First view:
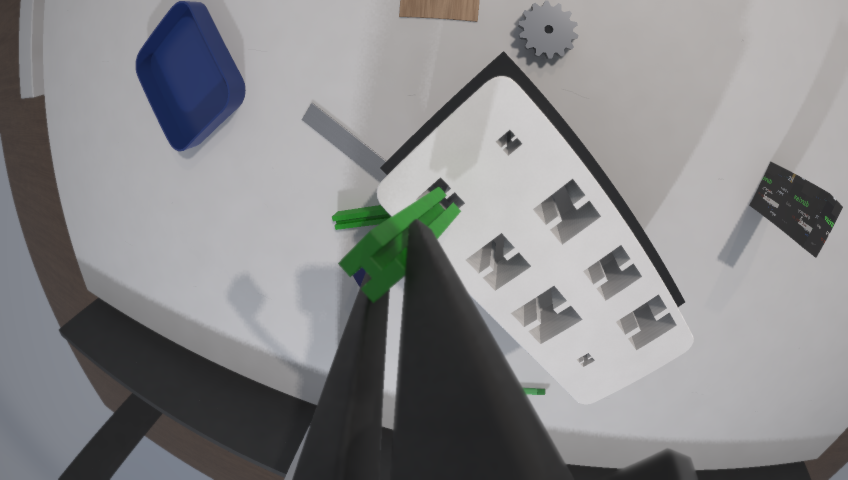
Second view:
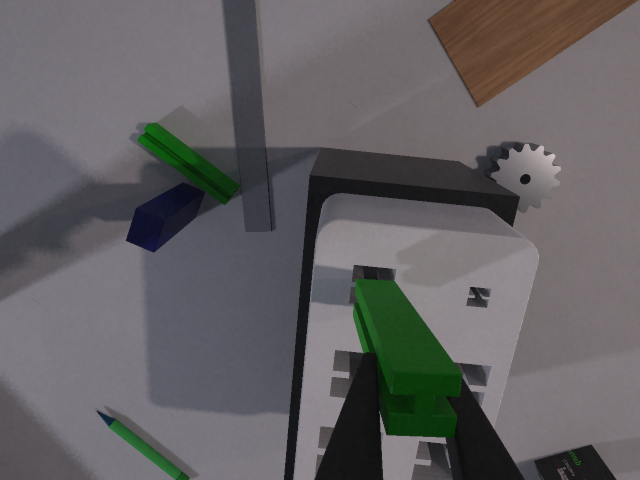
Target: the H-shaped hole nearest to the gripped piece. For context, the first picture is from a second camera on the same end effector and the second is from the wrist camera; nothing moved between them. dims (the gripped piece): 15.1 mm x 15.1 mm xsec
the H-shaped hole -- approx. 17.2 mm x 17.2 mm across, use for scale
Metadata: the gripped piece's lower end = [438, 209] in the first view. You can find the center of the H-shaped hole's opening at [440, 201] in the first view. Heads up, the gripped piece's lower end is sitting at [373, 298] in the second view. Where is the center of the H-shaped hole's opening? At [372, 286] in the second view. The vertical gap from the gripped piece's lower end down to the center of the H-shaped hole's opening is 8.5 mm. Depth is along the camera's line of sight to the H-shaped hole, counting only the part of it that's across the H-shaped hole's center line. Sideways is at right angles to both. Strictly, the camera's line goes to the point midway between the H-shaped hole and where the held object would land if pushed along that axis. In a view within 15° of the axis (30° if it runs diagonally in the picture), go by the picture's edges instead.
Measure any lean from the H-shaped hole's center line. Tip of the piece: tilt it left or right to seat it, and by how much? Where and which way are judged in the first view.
Left by 7°

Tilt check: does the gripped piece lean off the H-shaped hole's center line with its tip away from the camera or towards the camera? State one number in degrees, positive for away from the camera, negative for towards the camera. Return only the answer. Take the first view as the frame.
+6

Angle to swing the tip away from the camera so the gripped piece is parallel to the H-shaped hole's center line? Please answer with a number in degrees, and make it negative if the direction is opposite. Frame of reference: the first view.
-6

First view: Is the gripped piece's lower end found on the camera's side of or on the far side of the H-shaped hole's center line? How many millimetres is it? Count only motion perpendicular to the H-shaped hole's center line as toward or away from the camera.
0.4 mm to the far side

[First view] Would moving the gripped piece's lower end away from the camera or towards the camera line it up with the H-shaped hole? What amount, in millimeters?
0.4 mm towards
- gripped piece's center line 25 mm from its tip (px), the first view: [423, 222]
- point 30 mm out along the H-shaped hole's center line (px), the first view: [427, 226]
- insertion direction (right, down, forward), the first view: [0.21, -0.43, 0.88]
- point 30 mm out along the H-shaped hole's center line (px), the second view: [377, 323]
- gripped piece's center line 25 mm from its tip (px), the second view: [384, 321]
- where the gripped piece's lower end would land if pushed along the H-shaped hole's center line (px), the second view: [372, 289]
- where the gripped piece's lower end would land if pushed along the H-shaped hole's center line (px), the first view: [441, 202]

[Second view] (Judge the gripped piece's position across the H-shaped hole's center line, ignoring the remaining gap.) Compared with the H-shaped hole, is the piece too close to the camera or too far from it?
Too far

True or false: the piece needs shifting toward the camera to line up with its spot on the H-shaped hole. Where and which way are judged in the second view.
True
